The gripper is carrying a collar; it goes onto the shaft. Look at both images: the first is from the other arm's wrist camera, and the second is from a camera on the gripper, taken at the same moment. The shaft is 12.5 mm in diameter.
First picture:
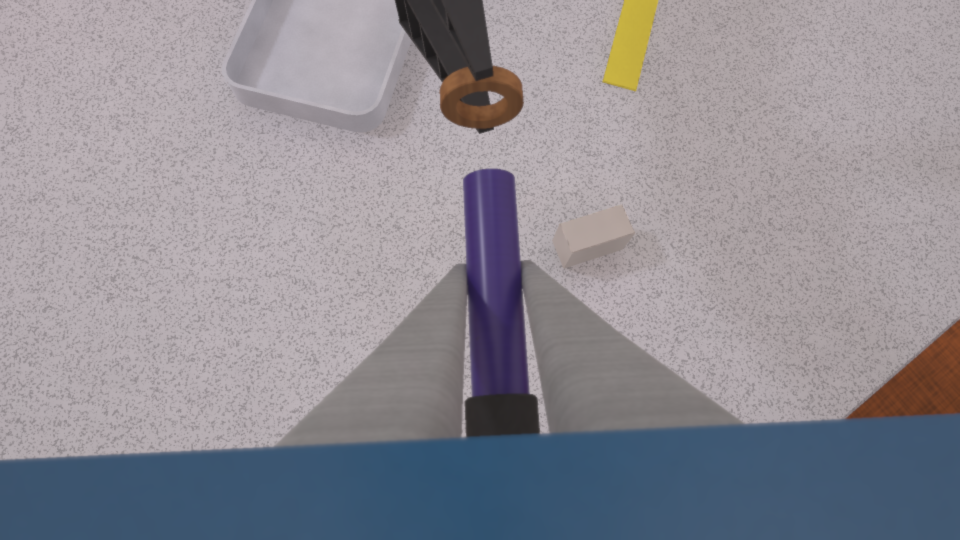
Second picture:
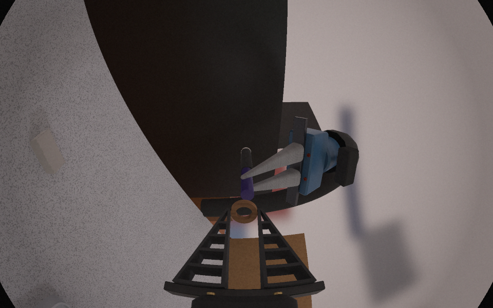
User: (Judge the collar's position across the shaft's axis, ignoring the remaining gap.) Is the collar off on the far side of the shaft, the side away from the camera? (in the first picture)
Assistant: Yes
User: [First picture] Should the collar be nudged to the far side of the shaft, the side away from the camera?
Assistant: No
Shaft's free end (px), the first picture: (488, 180)
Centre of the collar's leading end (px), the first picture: (482, 106)
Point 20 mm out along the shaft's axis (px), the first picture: (484, 107)
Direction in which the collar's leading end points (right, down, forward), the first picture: [0.05, 0.95, -0.31]
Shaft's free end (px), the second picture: (247, 195)
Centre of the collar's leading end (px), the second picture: (244, 210)
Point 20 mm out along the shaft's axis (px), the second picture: (247, 208)
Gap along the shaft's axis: 22 mm
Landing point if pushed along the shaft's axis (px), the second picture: (244, 195)
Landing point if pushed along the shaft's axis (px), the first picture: (486, 185)
